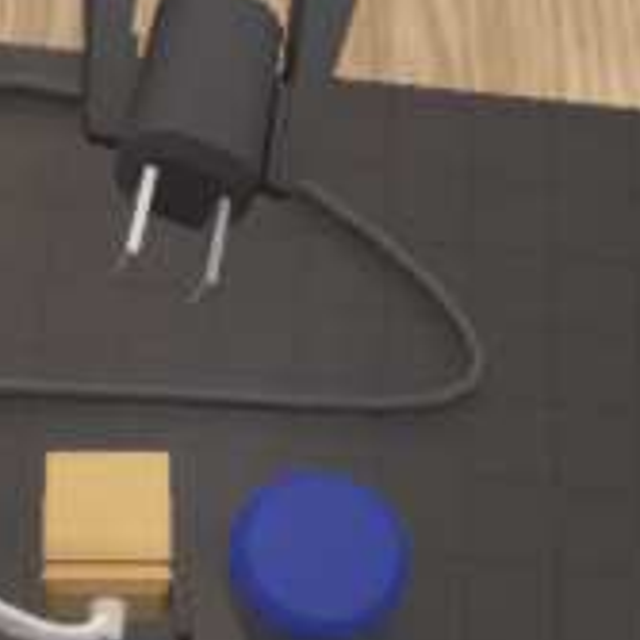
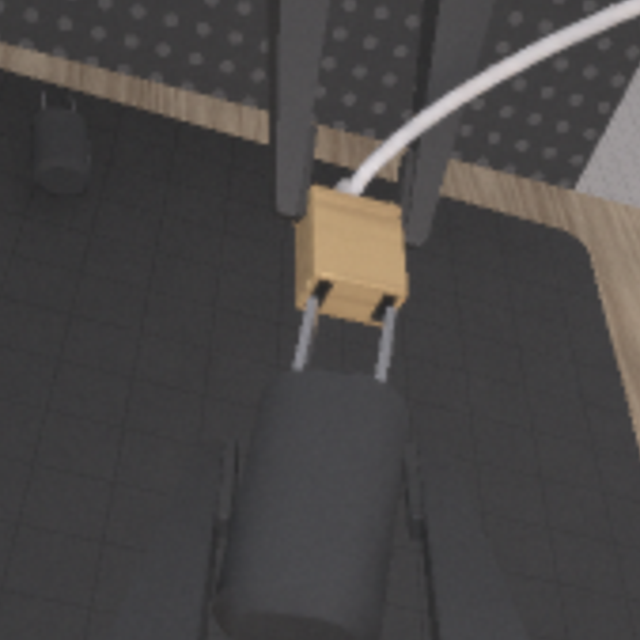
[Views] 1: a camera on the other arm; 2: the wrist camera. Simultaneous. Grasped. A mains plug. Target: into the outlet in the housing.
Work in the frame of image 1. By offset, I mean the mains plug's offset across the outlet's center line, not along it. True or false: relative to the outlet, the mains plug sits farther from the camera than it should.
False

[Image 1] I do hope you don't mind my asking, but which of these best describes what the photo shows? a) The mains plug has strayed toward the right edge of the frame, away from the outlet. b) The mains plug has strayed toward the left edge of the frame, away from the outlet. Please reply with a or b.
a

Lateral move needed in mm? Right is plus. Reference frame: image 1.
-9.0 mm

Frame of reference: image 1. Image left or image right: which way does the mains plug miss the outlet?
Image right

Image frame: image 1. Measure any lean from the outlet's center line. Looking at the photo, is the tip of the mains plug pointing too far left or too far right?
It's pointing too far left.

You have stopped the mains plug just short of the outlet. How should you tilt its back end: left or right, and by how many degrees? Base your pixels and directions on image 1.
Left, 10°
